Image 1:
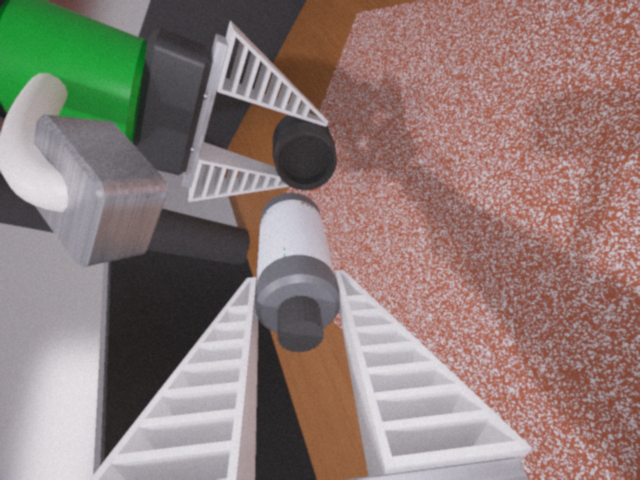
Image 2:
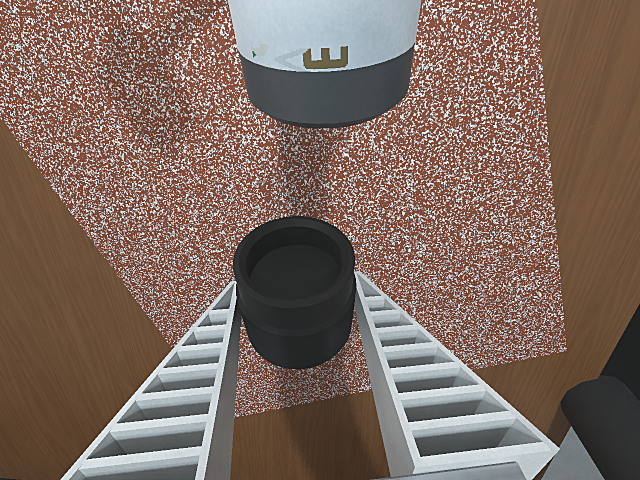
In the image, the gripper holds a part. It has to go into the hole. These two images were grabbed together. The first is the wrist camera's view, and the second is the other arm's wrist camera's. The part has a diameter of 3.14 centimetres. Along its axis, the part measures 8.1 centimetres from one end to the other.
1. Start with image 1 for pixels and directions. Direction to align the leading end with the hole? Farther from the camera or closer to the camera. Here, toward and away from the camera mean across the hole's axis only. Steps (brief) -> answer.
Image 1: leading end at (291, 217), hole at (306, 163)
Image 2: leading end at (327, 94), hole at (294, 255)
Let g be the gap along the axis, d the offset away from image 1's camera, and s the offset to the right in image 1
s ≈ -13.0 mm
In image 1 it looks 26.4 mm out along the axis: 0.41 g + 0.91 d + 0.06 s = 26.4
In image 2 it looks 31.7 mm out along the axis: 0.67 g + 0.35 d + 0.65 s = 31.7
Solving: g = 58.0 mm, d = 3.8 mm
=> Closer

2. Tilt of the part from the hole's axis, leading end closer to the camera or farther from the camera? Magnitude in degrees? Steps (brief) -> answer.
If it were straight, the part would be seen about 33° from end-on
It's seen about 30° from end-on
Its back end leans 33 - 30 = 3° closer to the camera, so its leading end points farther from the camera
=> Farther, 3°
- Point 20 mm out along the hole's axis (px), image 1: (308, 176)
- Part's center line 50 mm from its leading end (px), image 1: (296, 278)
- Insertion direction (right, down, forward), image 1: [-0.11, -0.59, 0.80]
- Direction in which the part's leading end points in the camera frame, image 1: [-0.11, -0.55, 0.83]
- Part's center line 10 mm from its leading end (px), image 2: (325, 38)
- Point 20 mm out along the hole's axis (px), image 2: (290, 210)
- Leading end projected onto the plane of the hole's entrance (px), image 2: (325, 275)
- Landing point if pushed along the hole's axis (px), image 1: (287, 170)

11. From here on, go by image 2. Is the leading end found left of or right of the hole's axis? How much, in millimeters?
Right, 10.0 mm

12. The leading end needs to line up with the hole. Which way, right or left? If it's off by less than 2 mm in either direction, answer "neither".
Left
